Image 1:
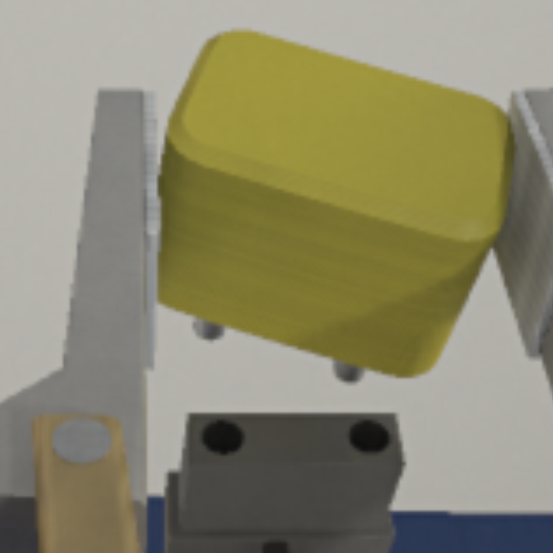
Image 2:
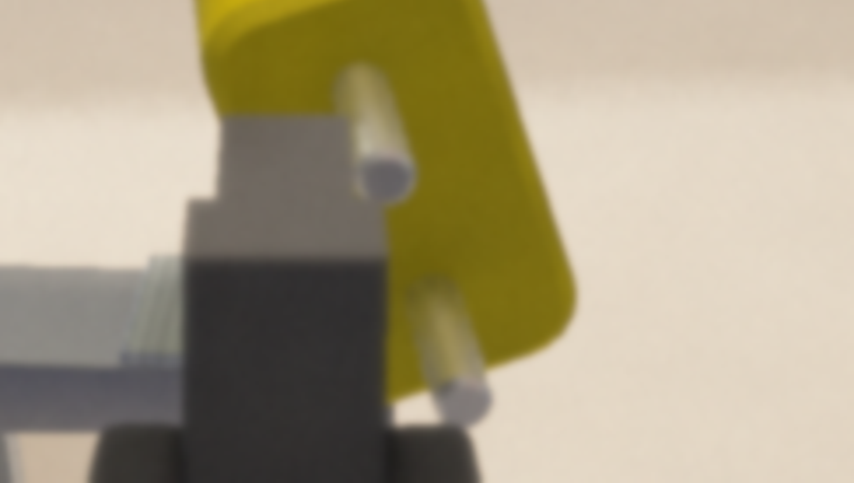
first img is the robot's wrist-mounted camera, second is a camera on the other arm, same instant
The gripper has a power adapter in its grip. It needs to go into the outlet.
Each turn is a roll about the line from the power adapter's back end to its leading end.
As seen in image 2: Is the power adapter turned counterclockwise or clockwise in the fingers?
Counterclockwise

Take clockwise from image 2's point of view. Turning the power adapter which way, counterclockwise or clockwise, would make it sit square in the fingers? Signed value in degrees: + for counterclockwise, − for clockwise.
-19

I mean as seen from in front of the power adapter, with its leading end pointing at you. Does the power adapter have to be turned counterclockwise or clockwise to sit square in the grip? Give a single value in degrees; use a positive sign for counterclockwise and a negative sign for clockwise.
-19

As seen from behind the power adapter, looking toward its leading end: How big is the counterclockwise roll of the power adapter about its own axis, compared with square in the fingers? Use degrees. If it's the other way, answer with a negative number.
-19
